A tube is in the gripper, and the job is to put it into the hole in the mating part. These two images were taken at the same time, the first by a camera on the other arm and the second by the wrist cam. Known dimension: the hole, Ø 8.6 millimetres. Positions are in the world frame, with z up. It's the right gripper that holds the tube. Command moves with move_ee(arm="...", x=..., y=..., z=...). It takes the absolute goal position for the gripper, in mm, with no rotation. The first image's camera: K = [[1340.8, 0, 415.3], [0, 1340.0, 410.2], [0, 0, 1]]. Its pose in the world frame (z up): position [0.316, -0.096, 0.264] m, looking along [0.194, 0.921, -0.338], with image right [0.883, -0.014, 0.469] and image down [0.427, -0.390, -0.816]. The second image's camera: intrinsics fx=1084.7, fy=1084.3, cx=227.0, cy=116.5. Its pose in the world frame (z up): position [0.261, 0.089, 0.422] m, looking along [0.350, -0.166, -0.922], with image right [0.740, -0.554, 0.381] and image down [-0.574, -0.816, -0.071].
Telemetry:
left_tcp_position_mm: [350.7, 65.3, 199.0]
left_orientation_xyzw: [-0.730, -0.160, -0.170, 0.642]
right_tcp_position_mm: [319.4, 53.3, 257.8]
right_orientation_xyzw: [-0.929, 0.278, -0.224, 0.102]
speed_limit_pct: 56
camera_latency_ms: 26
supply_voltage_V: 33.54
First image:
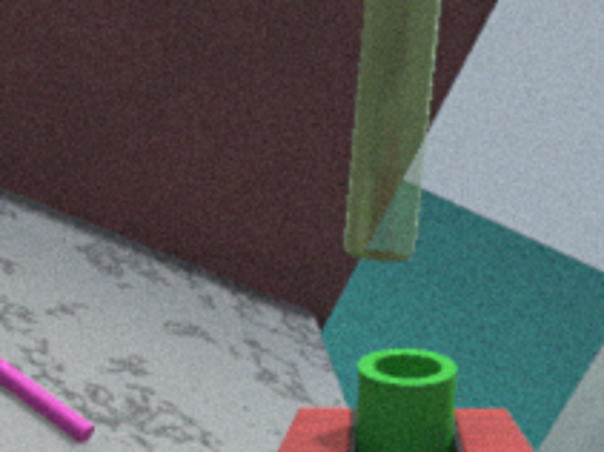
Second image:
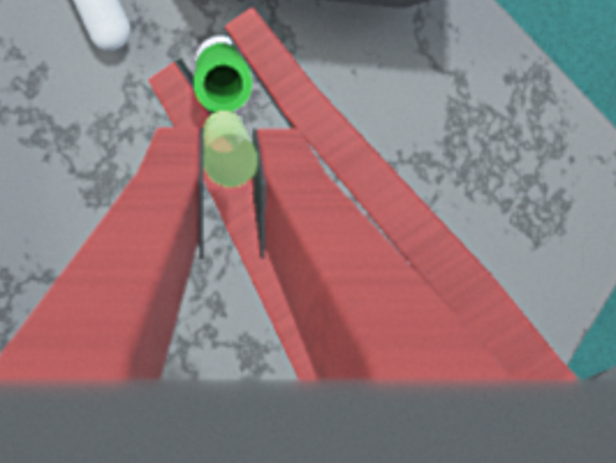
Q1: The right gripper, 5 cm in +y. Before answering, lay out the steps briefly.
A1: Now at [319.4, 53.3, 257.8]
Move by [0.0, 50.0, 0.0]
x: 319.4 + 0.0 = 319.4
y: 53.3 + 50.0 = 103.3
z: 257.8 + 0.0 = 257.8
Answer: move_ee(arm="right", x=319.4, y=103.3, z=257.8)

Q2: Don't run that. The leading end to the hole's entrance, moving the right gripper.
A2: move_ee(arm="right", x=329.7, y=59.0, z=245.5)
